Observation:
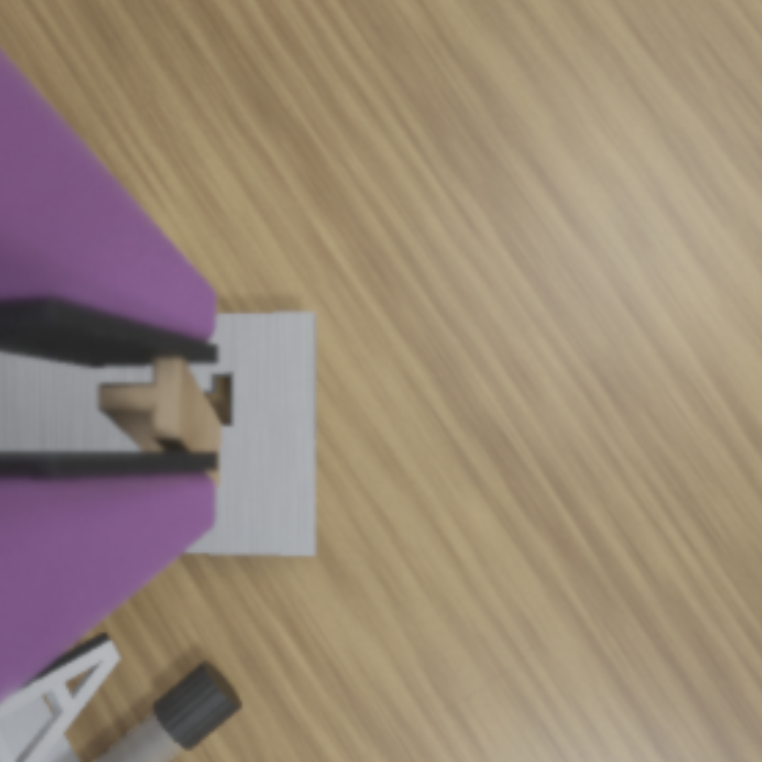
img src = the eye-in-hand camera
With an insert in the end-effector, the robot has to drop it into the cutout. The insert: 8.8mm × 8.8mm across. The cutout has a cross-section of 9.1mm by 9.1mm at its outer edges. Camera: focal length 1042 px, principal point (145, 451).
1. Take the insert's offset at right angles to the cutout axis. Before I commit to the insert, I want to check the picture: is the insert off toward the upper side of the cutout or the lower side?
It's off toward the lower side in the picture.
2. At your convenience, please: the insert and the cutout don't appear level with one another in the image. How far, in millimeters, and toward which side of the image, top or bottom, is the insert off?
Toward the bottom, 11.3 mm
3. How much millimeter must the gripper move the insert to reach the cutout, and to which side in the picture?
3.4 mm to the left
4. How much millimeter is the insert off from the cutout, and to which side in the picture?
3.4 mm to the right
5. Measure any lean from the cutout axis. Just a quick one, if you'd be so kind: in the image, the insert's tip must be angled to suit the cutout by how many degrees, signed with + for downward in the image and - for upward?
-8°
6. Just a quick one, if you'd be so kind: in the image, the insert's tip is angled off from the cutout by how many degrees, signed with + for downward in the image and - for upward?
+8°
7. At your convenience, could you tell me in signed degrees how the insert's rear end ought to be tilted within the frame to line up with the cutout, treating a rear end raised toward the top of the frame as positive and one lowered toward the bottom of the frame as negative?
-8°
